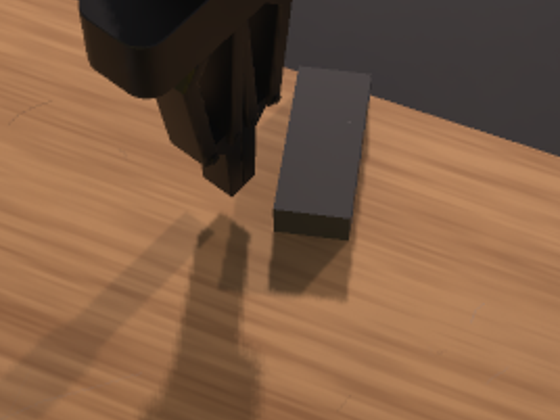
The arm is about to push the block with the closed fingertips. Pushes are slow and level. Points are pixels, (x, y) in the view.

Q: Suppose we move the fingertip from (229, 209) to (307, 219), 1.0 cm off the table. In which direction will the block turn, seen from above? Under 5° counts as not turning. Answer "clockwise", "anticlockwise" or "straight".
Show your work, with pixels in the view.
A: In the view, it goes mostly right.
The center of mass is at (323, 151).
The push's line passes below the center of mass.
Pushing right, below the center of mass, turns it counterclockwise.
Answer: anticlockwise
